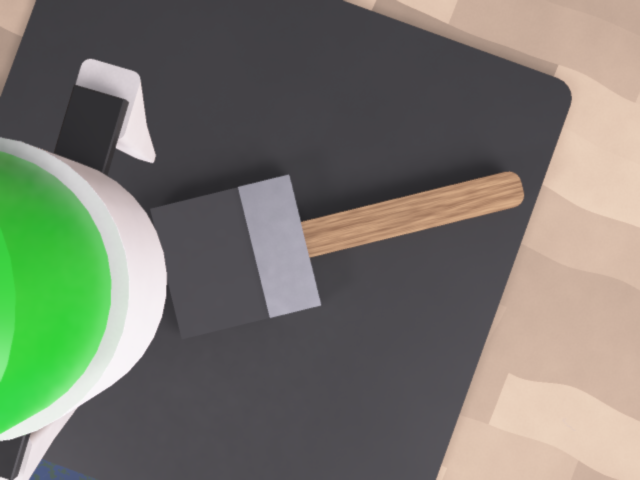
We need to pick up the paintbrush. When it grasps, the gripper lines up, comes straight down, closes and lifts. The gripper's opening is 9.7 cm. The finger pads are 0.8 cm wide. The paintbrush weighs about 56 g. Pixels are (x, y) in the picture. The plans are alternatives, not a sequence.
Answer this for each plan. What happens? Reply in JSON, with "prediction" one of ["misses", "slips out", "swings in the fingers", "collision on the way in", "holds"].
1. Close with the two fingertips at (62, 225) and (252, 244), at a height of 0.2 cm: {"prediction": "collision on the way in"}
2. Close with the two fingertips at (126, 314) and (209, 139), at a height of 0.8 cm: {"prediction": "slips out"}
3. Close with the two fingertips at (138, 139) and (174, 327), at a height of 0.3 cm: {"prediction": "collision on the way in"}
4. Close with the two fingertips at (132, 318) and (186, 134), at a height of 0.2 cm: {"prediction": "slips out"}
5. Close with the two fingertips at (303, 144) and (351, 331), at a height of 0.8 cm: {"prediction": "holds"}
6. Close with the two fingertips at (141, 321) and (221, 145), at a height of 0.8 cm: {"prediction": "slips out"}
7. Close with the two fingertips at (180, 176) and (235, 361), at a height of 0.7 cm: {"prediction": "holds"}
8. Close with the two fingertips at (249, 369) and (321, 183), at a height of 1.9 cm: {"prediction": "misses"}
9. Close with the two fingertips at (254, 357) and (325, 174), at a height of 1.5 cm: {"prediction": "misses"}
